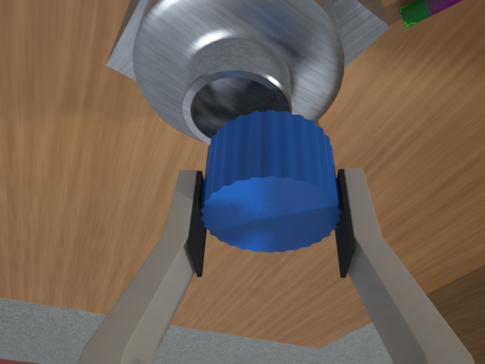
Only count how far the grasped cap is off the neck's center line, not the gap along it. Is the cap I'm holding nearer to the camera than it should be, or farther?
It's farther than it should be.
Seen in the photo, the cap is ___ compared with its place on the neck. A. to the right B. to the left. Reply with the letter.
A
